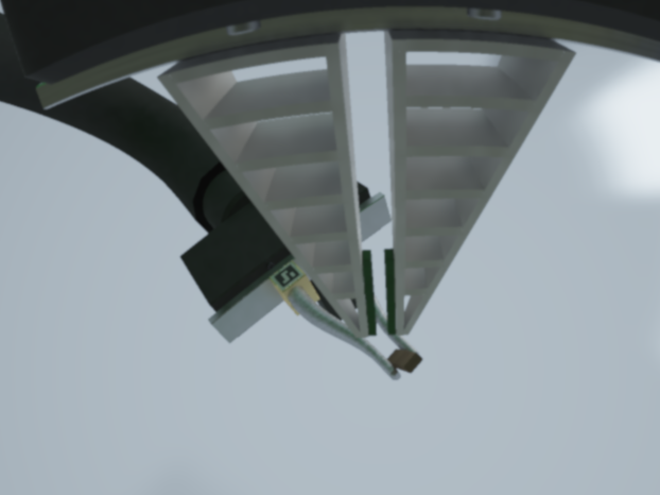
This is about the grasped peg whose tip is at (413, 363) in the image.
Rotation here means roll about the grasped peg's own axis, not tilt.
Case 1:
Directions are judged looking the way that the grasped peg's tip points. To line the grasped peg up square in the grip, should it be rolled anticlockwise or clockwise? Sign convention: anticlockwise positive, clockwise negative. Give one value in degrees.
9.6
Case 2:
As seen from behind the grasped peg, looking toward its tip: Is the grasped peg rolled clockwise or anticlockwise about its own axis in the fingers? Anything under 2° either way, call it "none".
clockwise
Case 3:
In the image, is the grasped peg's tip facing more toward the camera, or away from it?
toward
